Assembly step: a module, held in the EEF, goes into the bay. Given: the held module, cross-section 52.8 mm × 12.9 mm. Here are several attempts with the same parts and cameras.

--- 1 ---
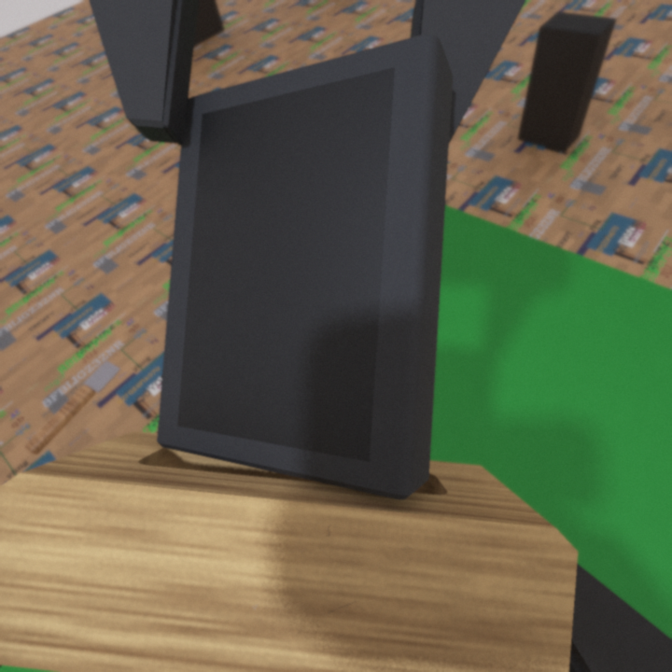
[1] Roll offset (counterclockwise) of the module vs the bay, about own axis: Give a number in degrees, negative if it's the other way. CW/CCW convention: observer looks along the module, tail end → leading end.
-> -26
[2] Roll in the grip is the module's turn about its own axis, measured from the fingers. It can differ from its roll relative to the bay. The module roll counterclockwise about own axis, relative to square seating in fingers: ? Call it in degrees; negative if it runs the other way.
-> -26
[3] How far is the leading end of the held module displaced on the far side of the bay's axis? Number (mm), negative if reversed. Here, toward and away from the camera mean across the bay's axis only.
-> -0.4

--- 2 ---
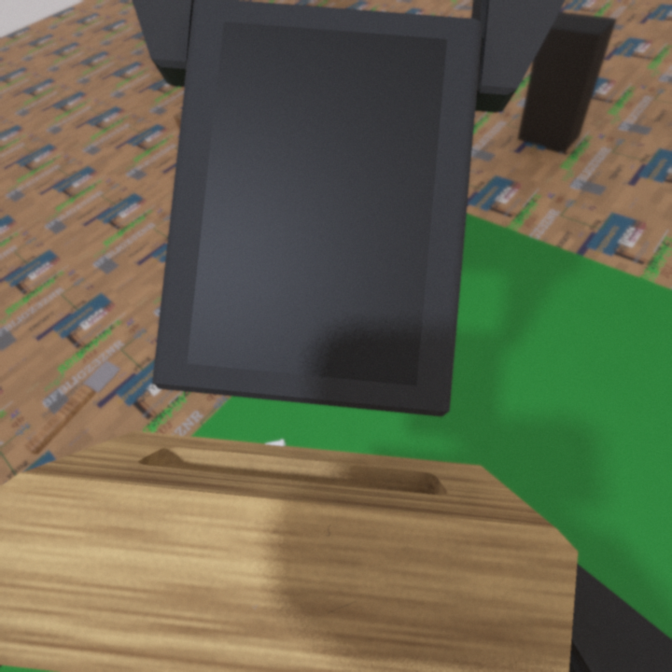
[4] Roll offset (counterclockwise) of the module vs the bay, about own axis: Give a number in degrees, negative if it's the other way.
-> 0
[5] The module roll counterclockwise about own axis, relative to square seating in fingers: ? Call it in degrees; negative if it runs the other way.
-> 0
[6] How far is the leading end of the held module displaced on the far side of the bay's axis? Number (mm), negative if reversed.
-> 0.0
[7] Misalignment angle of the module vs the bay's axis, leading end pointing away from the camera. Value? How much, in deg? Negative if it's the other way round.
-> 0

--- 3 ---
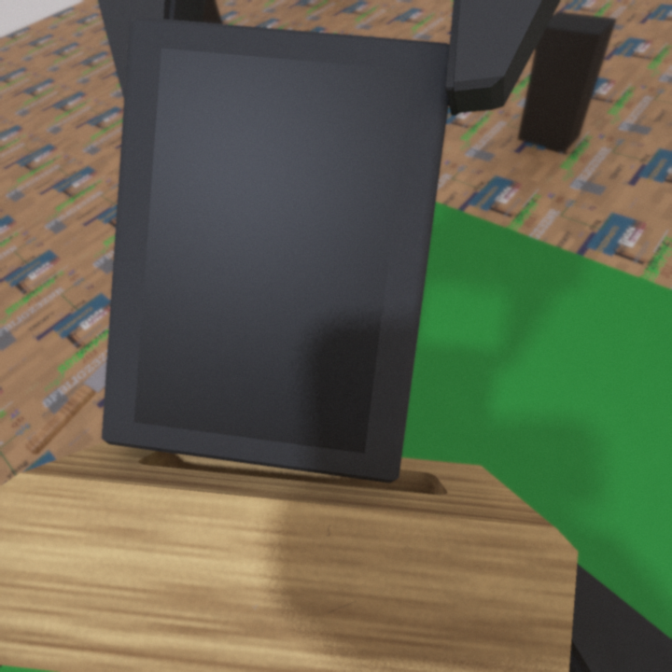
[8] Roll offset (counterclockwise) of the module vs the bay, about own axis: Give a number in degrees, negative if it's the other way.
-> -2
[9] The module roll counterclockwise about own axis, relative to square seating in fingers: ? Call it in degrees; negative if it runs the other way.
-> 18
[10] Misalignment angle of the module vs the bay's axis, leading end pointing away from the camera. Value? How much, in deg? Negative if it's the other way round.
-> 7

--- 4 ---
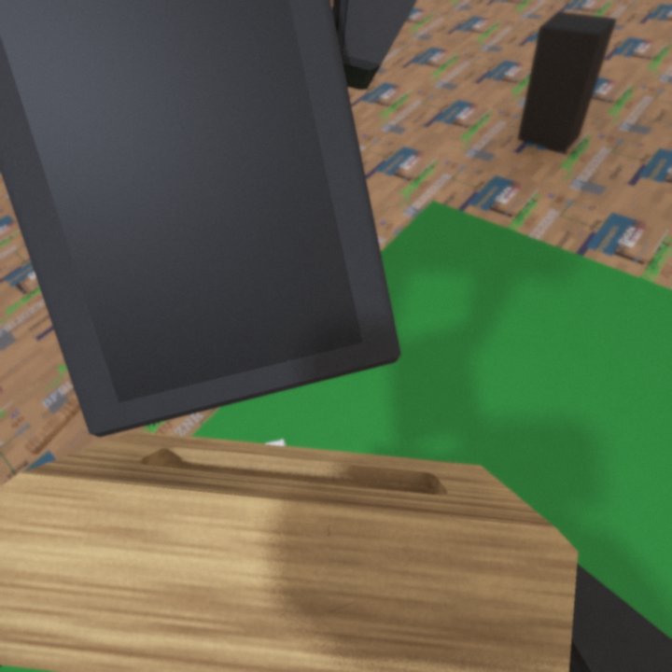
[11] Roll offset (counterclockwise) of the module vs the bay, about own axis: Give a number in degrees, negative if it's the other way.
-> 8
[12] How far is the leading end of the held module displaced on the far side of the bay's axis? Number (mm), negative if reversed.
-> -3.1
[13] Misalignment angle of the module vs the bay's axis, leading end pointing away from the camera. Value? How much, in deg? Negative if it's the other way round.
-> 10

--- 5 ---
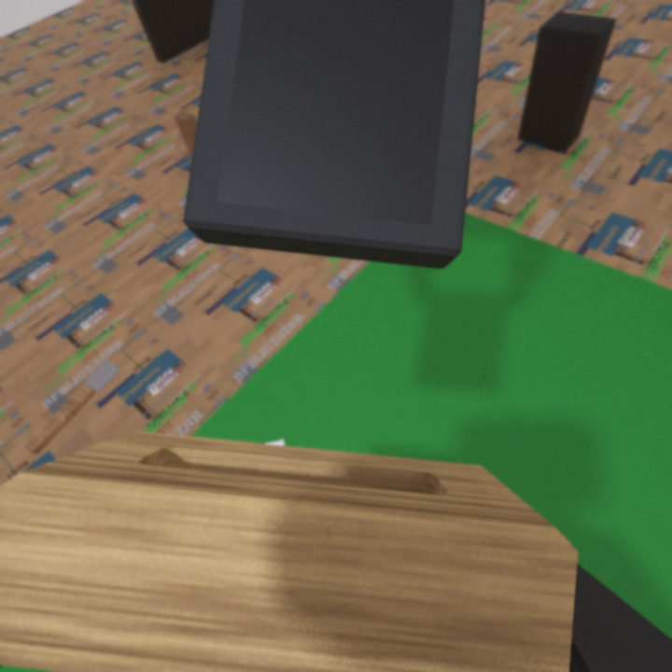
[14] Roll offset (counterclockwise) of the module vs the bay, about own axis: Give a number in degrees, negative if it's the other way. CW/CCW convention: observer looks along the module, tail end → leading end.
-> 0
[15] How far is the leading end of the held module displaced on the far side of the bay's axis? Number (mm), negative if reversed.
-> 4.0
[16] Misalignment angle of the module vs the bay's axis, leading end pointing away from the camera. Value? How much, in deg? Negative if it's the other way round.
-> -2

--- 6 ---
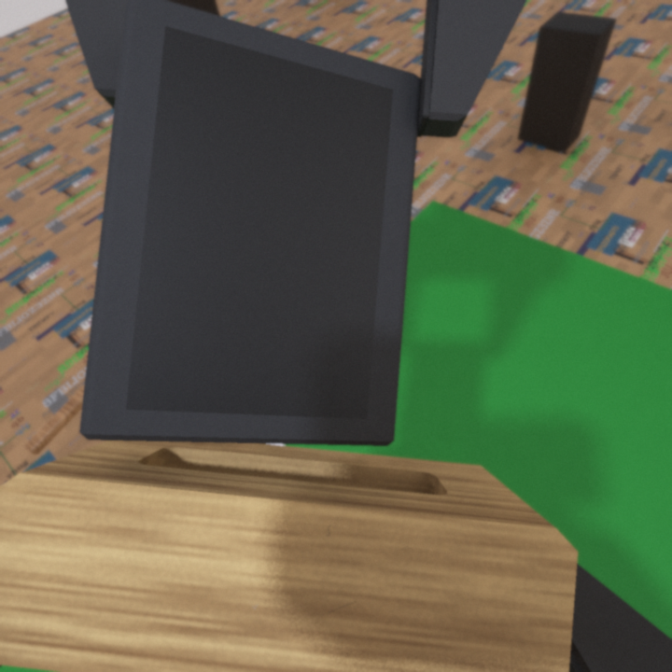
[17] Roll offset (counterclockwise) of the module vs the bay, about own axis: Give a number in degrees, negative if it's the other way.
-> 18
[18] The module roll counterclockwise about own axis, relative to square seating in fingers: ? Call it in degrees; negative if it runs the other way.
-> 18
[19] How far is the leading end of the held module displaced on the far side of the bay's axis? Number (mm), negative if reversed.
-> -1.4
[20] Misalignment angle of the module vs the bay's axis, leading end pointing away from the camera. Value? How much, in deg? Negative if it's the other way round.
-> -1

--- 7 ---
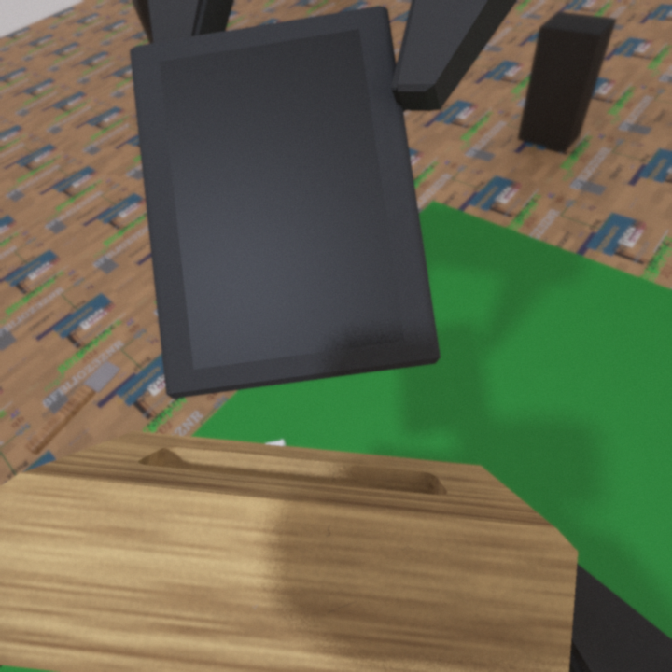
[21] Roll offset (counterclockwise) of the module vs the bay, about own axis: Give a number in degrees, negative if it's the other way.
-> -2
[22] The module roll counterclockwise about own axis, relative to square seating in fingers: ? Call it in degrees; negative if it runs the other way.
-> 19
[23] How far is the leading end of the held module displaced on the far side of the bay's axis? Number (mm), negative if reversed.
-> 5.8
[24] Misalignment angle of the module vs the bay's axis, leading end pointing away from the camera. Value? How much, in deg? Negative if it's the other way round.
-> -3

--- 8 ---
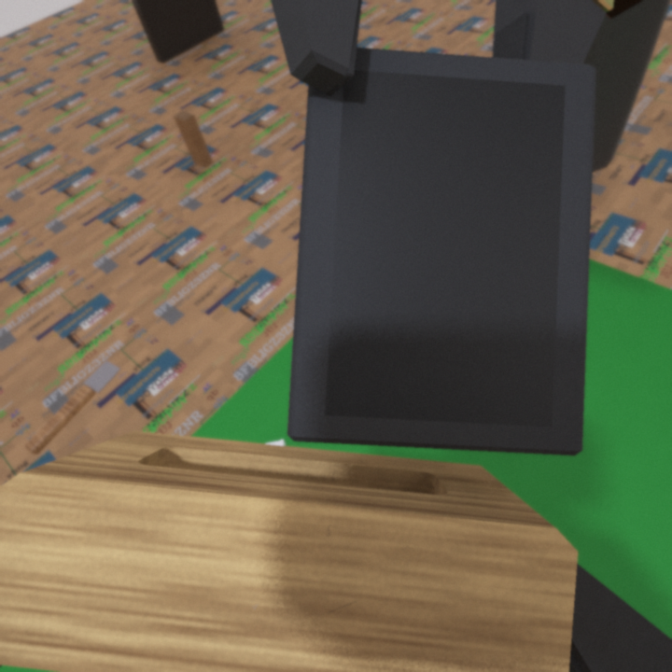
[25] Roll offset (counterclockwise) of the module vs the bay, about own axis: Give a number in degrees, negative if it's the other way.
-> 3
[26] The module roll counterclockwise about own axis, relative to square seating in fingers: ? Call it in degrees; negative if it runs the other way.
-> -29
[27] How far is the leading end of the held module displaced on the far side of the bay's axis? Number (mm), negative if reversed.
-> 2.8
